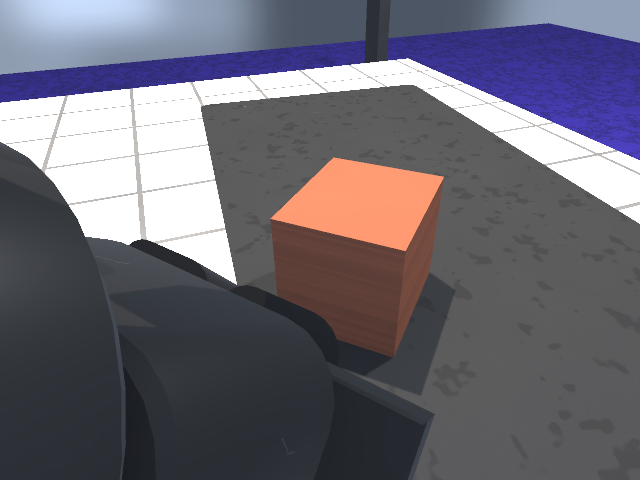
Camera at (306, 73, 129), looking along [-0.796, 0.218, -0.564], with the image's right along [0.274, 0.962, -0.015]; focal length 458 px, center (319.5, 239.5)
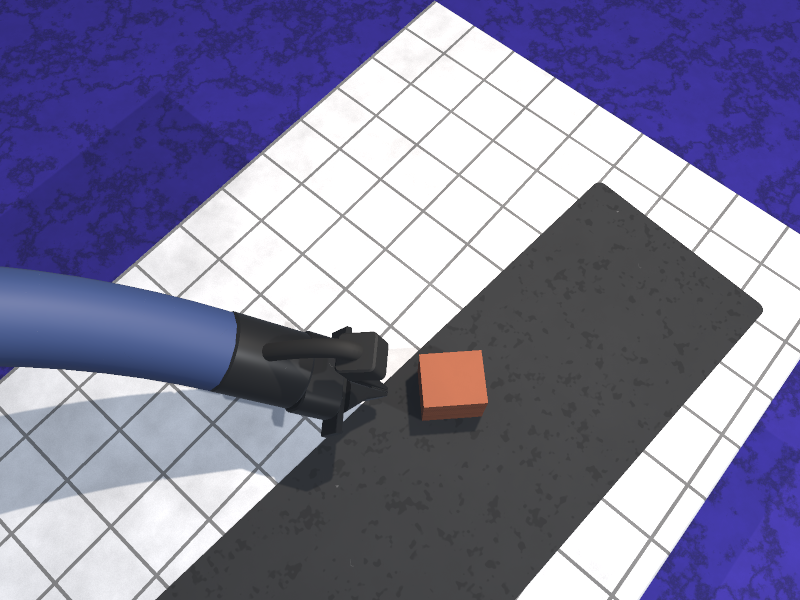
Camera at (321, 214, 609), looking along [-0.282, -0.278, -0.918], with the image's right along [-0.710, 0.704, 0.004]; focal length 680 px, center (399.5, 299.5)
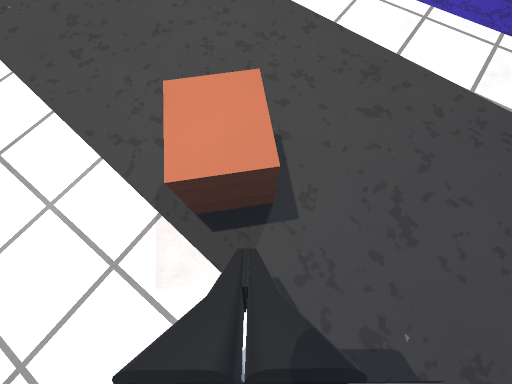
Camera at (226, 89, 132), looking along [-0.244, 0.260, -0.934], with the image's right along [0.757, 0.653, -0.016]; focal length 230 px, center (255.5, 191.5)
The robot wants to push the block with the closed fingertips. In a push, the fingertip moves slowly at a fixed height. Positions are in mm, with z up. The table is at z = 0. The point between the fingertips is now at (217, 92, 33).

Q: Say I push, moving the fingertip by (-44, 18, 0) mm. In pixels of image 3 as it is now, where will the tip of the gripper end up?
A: (203, 168)

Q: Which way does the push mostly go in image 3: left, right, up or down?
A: up

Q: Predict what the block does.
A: It slides, and turns clockwise by about 15° (seen from above).

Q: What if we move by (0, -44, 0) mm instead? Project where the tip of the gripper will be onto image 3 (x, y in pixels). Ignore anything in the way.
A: (166, 356)

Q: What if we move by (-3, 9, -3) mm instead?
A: (255, 239)

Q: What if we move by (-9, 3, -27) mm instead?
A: (240, 248)

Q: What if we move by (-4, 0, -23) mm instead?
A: (244, 259)

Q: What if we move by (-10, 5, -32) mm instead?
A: (243, 246)

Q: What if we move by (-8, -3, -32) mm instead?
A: (235, 260)
